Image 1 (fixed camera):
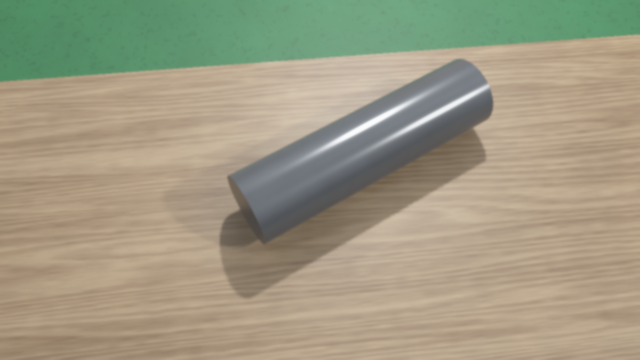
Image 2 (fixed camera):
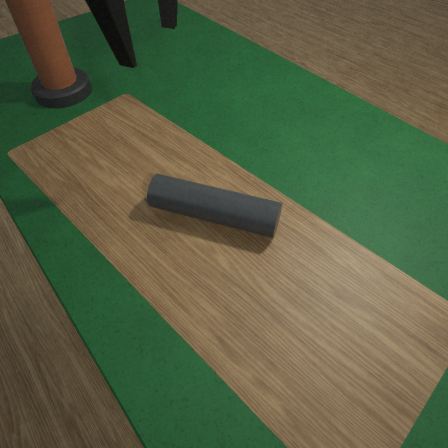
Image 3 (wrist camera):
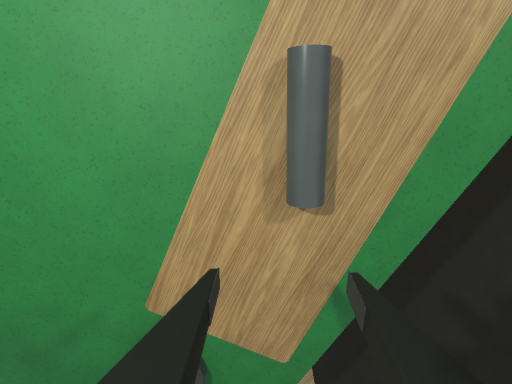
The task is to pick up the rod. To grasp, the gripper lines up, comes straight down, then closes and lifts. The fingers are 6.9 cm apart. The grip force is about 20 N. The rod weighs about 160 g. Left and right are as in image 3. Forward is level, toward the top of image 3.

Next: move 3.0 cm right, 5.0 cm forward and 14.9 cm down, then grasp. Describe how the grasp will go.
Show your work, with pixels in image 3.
Open fingertips: [272, 144] and [344, 145]
Their height above the table: 2.3 cm
Way in: clear.
The fingers overlap it by 1.6 cm from their tips.
Width at the pads: 3.8 cm
Once gripped, the pads press on it about 15° from head-on.
Weight: about 160 g
Center of mass: [307, 130], 1.3 cm horizontally from the middle of where it's gripped
The pads can hold that.
Answer: It's held firmly, and lifts cleanly.

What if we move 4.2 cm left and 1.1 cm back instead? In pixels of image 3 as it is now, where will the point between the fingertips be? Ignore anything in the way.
[207, 294]

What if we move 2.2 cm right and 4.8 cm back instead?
[318, 351]

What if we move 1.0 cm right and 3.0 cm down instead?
[295, 252]

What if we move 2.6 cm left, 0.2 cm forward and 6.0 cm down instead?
[243, 229]

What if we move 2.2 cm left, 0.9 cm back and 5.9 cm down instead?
[248, 243]

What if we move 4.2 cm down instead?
[280, 244]

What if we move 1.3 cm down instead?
[281, 266]
